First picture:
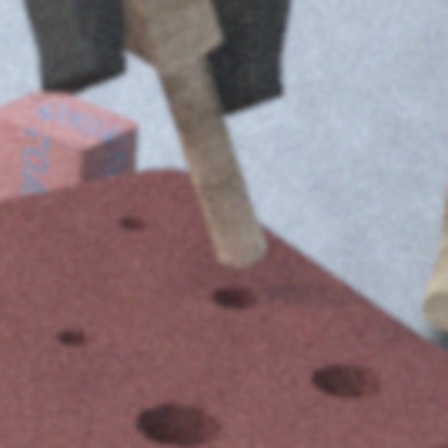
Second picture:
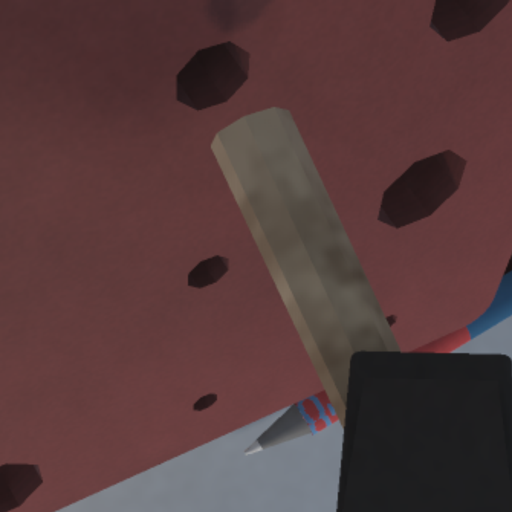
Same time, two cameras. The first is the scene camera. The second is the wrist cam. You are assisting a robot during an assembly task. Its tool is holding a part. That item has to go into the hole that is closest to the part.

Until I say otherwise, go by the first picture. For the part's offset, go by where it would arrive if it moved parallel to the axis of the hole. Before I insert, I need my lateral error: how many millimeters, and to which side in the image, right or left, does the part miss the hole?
0.7 mm, right
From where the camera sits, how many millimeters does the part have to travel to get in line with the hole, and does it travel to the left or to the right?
0.7 mm, to the left
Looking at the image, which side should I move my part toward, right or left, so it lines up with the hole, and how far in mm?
Left, 0.7 mm
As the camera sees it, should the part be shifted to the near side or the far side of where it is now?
the near side
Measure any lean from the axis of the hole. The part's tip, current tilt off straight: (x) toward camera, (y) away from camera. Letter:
y
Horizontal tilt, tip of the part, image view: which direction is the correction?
Left
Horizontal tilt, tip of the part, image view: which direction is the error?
Right
